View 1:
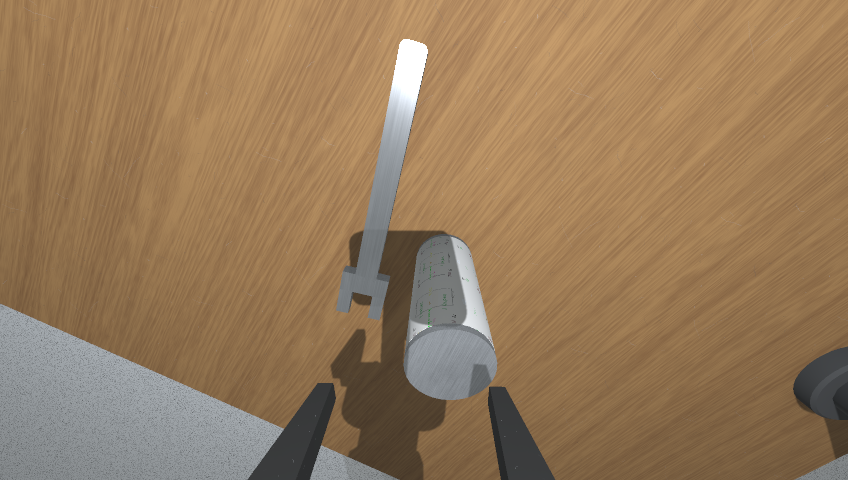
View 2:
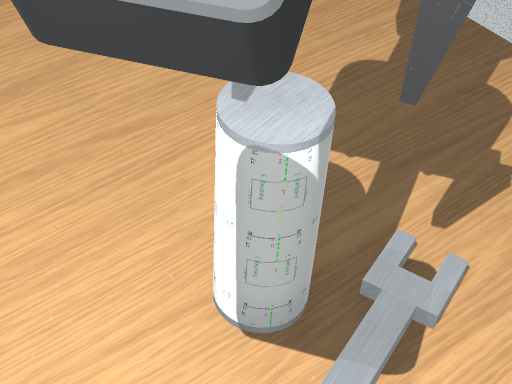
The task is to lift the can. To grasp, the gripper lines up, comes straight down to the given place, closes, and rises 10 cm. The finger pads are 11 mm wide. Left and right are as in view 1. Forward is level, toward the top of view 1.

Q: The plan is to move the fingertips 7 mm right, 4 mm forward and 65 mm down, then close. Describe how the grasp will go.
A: It slips out as the fingers close.
